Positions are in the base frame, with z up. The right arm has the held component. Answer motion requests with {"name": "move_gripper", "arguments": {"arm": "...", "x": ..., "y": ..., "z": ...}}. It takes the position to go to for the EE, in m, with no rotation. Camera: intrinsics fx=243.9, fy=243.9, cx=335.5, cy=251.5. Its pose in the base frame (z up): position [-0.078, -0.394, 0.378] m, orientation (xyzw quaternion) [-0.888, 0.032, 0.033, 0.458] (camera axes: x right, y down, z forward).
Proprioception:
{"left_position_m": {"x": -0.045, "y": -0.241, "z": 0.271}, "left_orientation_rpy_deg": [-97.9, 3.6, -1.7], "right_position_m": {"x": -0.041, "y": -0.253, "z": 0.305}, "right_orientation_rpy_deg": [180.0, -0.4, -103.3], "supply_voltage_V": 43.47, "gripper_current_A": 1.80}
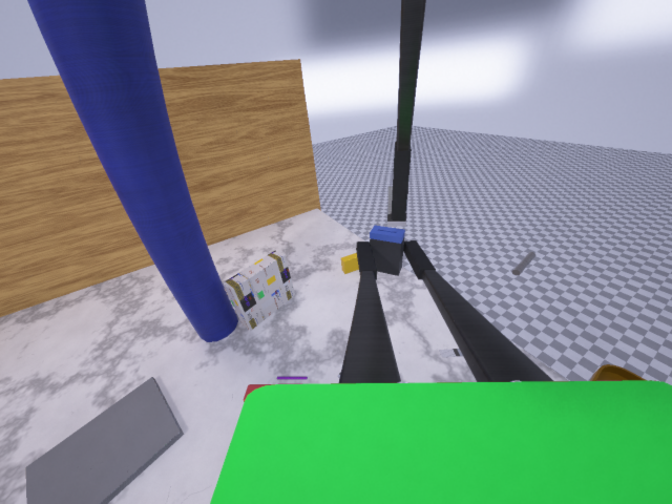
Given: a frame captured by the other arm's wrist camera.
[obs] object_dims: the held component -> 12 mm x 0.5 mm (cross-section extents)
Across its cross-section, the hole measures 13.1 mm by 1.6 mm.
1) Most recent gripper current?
1.80 A
